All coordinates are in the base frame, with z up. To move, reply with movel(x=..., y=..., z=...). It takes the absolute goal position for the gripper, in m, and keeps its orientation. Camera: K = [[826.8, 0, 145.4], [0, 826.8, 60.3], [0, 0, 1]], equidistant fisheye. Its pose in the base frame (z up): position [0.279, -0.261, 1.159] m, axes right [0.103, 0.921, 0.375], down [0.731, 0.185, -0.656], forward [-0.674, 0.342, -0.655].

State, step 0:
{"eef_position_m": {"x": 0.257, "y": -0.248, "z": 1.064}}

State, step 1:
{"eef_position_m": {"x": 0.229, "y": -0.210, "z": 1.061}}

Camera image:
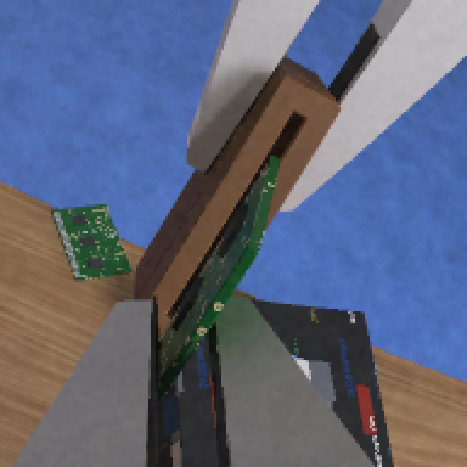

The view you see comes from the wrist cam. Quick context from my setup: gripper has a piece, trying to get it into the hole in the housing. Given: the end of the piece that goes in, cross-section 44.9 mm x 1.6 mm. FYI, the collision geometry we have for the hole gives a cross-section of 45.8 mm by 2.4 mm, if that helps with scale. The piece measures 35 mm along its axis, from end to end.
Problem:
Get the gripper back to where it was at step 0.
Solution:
movel(x=0.257, y=-0.248, z=1.064)
